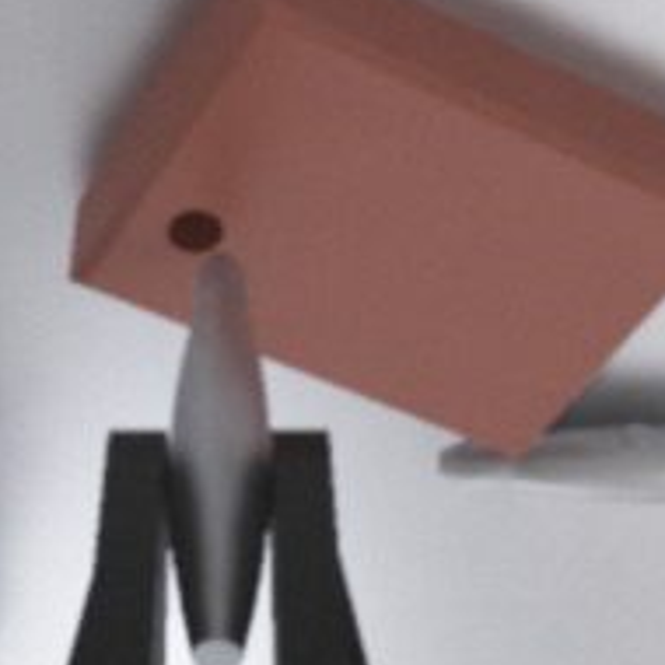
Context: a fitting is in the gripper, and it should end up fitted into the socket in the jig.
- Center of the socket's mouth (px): (195, 232)
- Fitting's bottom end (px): (222, 261)
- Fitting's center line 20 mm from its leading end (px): (220, 406)
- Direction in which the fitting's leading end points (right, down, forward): [0.00, -0.50, 0.87]
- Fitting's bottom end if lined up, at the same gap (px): (194, 251)
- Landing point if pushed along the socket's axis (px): (222, 242)

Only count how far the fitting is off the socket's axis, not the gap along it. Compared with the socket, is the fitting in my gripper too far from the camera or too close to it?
It's too far from the camera.

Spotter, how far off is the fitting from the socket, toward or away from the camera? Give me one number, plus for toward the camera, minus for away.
-1.3 mm

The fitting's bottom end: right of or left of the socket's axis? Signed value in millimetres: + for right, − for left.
2.8

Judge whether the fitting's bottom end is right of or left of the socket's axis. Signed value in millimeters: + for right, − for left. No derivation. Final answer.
2.8

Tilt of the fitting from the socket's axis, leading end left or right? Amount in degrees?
0°

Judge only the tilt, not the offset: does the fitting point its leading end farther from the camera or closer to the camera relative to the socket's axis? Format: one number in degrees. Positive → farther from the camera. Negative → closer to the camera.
3

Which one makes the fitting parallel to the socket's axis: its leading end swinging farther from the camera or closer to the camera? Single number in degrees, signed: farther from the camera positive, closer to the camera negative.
-3
